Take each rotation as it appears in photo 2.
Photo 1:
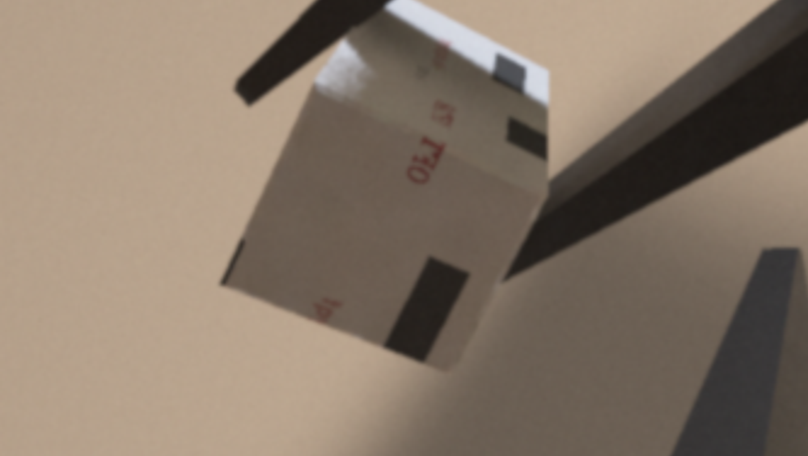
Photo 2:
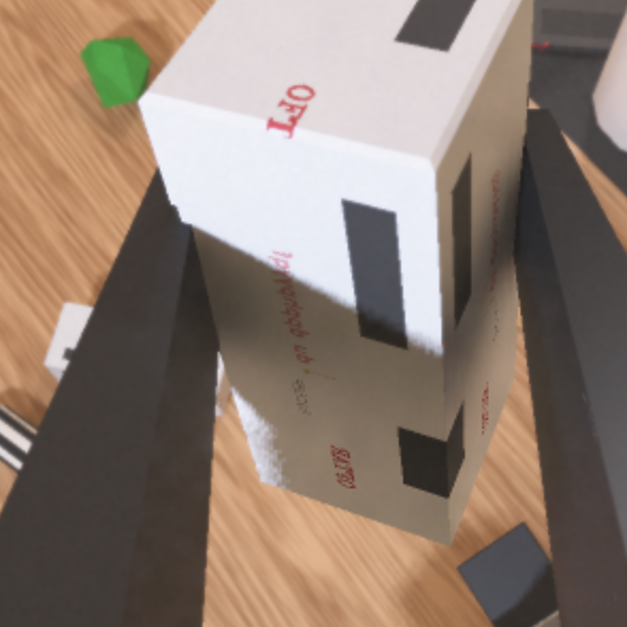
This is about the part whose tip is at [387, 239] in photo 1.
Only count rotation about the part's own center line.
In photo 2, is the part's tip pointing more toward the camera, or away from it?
away
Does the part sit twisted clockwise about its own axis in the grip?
yes
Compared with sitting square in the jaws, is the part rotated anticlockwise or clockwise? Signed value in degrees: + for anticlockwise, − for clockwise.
-24
